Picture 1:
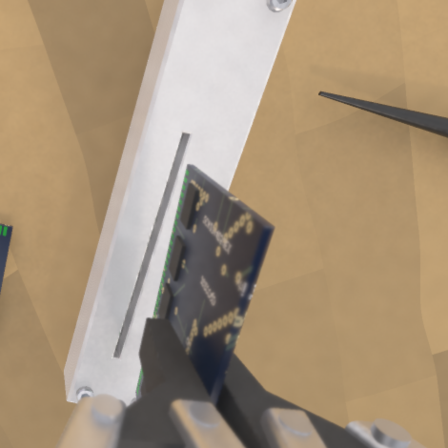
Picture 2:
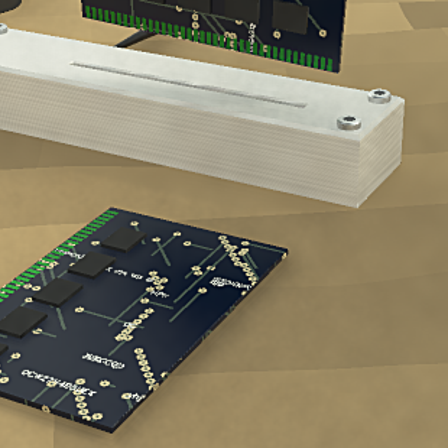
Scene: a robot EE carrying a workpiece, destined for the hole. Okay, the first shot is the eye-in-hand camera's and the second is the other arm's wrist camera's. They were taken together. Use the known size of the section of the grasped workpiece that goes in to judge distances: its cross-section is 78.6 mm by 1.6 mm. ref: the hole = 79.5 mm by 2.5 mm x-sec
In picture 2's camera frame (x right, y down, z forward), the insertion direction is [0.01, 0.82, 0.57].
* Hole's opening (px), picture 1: (148, 255)
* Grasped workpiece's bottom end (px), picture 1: (160, 292)
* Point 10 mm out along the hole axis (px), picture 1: (157, 265)
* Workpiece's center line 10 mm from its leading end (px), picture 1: (165, 309)
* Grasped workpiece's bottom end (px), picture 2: (207, 43)
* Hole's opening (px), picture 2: (181, 83)
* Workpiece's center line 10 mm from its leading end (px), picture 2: (207, 10)
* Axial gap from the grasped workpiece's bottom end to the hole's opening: 11.8 mm
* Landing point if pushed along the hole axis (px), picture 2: (209, 83)
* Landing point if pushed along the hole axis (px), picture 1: (150, 278)
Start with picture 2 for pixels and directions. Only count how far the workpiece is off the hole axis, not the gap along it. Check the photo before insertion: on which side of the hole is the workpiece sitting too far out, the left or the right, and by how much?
The right, 8.0 mm
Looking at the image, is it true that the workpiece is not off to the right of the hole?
No
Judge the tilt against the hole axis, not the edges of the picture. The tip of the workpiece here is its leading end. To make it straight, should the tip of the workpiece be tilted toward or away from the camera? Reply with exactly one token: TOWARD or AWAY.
TOWARD
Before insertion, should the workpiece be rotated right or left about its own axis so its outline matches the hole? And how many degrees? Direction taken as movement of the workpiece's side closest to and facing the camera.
7° left
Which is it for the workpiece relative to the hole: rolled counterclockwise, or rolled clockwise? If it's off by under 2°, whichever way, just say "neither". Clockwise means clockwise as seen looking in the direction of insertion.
Counterclockwise
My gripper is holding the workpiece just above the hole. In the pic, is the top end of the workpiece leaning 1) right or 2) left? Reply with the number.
1
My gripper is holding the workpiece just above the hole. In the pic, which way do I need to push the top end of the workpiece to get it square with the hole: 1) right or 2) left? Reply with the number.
2
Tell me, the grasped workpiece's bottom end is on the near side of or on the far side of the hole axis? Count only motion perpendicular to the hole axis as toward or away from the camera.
Near side
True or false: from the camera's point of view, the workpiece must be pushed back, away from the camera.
True
